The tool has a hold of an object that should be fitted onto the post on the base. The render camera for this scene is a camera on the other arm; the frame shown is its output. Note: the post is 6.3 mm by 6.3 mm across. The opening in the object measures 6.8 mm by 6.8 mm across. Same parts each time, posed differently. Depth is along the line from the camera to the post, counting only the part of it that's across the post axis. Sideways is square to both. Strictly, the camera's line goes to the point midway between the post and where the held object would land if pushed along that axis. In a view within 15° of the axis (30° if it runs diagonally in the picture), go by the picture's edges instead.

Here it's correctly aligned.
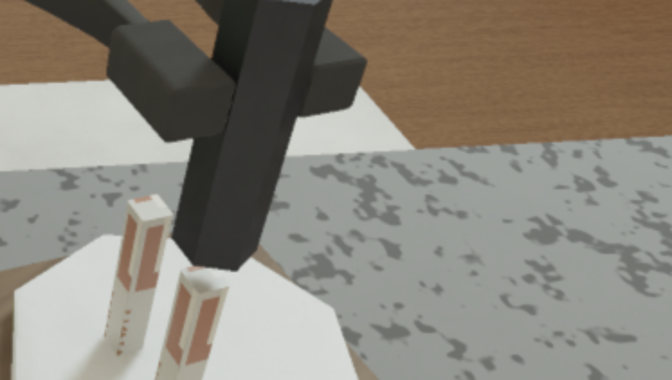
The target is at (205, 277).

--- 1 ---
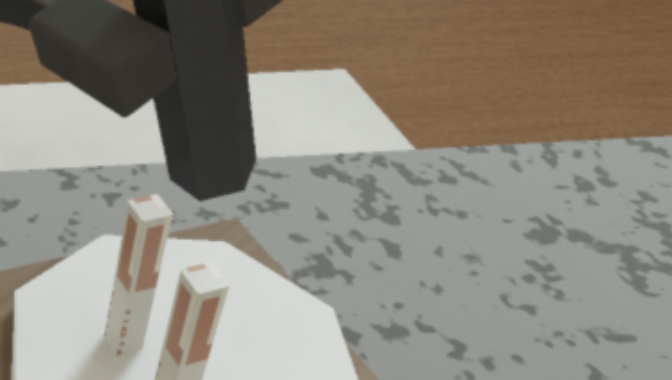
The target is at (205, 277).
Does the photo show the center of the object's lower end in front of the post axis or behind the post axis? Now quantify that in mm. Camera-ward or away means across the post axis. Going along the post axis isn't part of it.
4.0 mm behind
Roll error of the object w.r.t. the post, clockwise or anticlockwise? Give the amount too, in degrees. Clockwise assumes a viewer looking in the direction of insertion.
13° anticlockwise

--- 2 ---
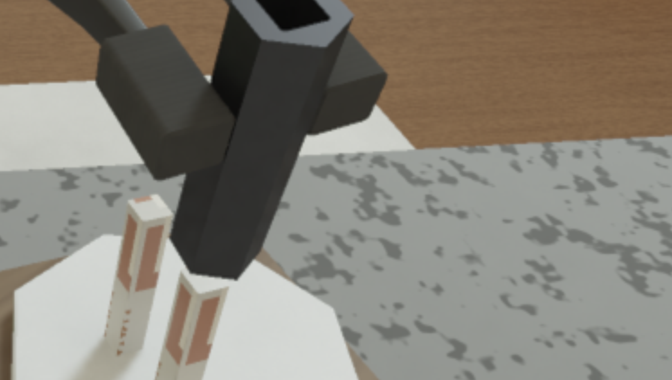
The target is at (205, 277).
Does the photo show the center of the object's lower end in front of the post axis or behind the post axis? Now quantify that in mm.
7.2 mm in front
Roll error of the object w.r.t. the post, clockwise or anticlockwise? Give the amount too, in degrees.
0°

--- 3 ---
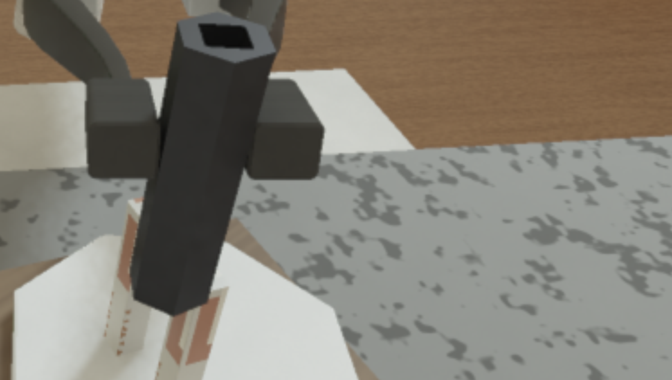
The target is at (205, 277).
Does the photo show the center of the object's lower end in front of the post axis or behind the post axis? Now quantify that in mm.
5.1 mm in front
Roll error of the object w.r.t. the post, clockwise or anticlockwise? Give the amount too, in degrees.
22° clockwise

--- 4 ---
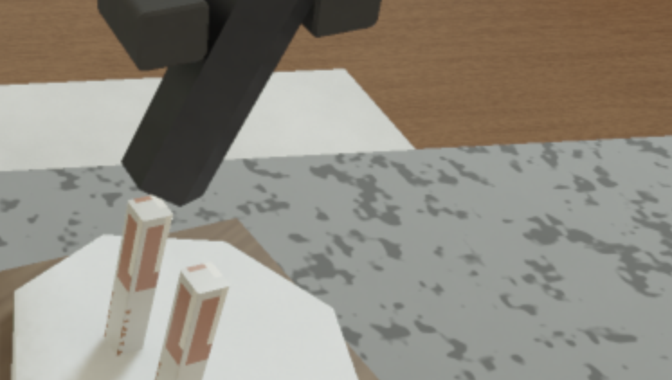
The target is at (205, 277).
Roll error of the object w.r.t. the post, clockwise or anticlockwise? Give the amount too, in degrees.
3° clockwise

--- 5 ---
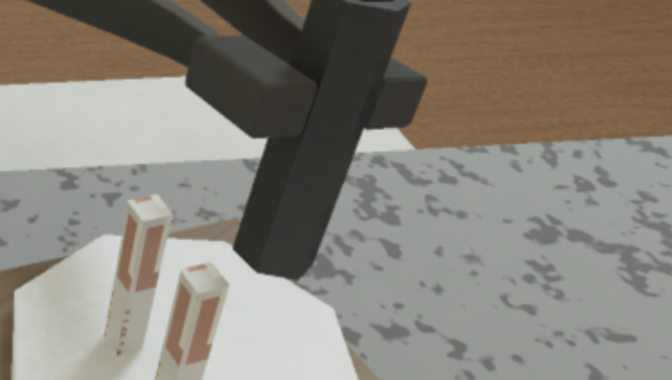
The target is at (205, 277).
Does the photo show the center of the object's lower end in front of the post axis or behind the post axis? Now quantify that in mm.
7.6 mm behind
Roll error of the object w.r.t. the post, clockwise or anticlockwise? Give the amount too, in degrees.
1° anticlockwise

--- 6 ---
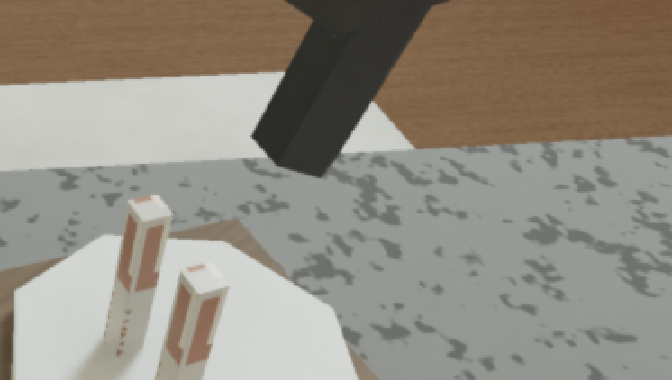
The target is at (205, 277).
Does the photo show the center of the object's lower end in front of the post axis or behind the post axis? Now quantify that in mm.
5.1 mm behind
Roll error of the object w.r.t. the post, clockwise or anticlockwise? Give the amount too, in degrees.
4° anticlockwise

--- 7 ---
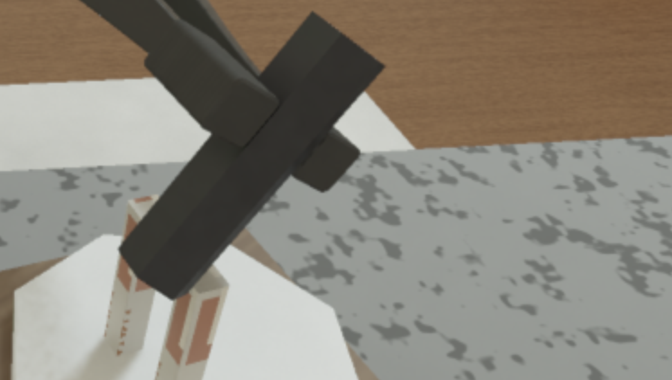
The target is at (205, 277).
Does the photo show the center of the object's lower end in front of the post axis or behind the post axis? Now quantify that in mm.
6.7 mm in front
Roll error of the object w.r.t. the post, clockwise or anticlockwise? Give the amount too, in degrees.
1° clockwise
